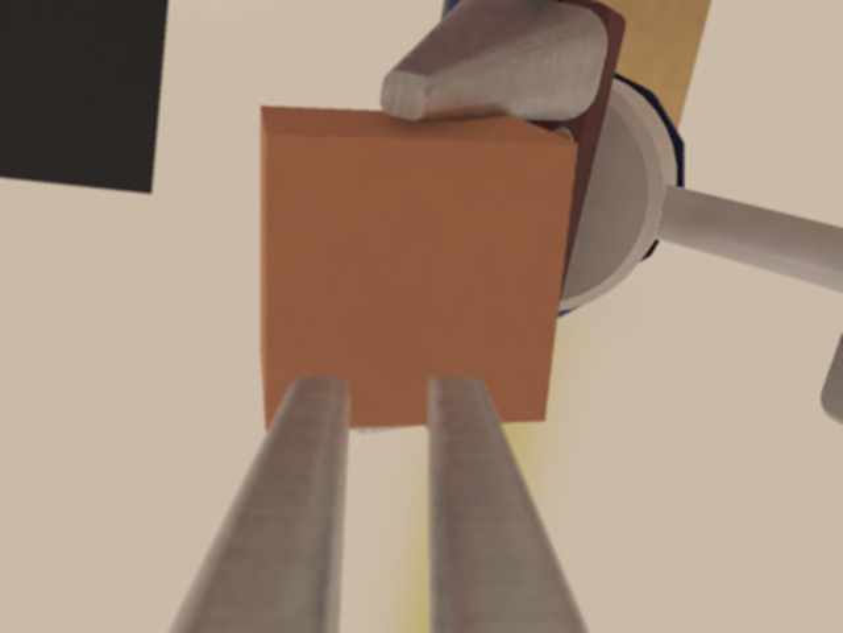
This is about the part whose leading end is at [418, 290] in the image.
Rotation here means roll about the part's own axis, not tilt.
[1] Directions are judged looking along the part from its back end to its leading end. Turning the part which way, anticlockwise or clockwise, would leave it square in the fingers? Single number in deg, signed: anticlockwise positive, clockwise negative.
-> 7

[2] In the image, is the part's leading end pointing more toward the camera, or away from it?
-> Toward

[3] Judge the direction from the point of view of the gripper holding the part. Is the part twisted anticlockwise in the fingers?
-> No
